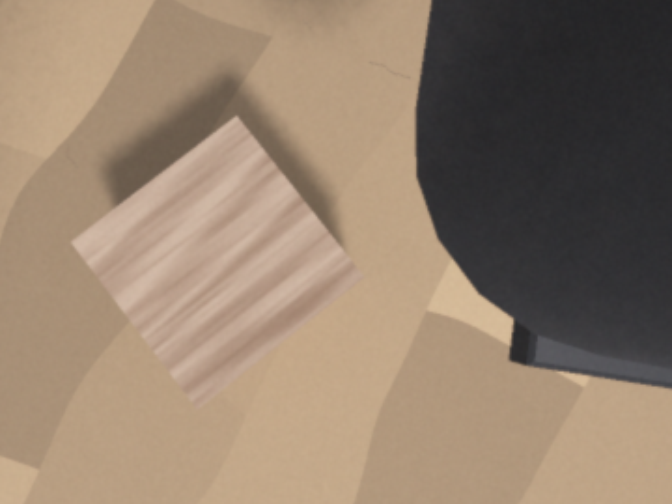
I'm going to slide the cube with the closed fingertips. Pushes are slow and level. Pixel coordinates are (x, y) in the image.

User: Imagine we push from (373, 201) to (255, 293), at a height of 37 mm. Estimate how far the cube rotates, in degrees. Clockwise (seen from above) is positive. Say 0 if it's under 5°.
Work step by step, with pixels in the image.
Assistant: In the image, it goes mostly left.
The center of mass is at (231, 265).
The push's line passes below the center of mass.
Pushing left, below the center of mass, turns it clockwise.
Answer: 46
